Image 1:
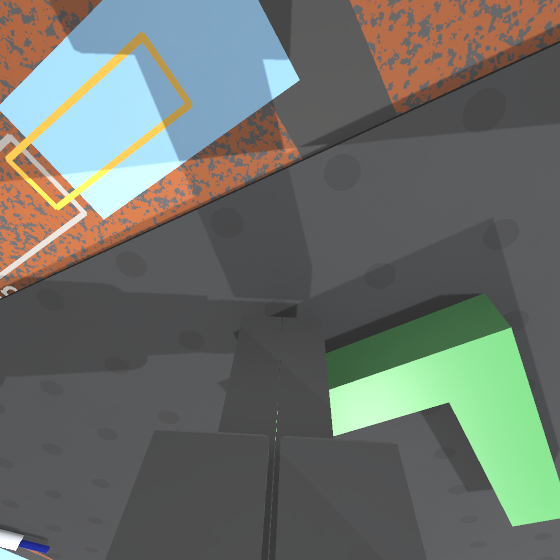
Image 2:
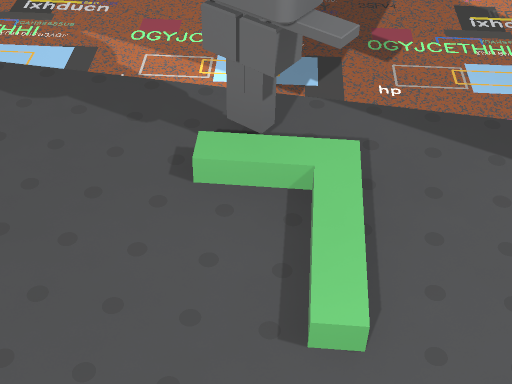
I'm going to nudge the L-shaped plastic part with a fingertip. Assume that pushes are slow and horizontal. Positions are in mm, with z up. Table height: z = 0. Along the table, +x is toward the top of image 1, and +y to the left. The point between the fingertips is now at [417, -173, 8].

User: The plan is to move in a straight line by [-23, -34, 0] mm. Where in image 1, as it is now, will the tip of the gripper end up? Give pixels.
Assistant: [381, 384]

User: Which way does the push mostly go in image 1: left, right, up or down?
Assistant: right

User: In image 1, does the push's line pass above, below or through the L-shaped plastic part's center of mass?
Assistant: Through it

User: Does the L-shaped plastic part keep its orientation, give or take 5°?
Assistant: Yes.
